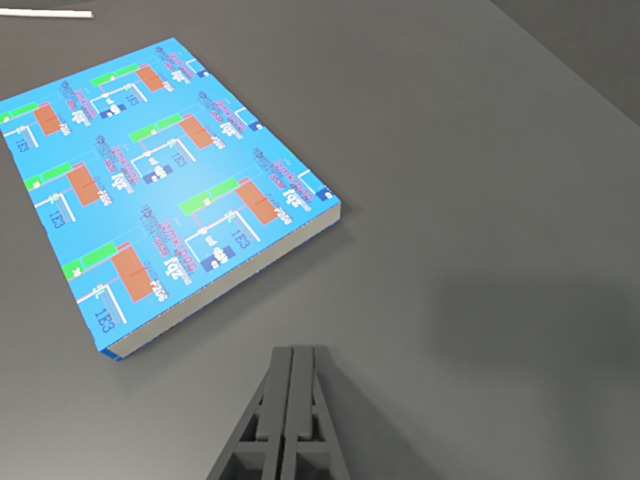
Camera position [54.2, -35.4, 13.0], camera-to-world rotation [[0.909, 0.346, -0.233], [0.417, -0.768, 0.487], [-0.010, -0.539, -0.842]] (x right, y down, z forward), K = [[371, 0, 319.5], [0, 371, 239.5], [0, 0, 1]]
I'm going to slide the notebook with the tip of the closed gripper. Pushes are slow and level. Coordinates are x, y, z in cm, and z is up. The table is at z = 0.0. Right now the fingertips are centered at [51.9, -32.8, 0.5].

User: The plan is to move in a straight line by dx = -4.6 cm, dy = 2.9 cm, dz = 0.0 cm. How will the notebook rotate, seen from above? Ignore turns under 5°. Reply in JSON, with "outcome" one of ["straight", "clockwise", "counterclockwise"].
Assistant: {"outcome": "straight"}
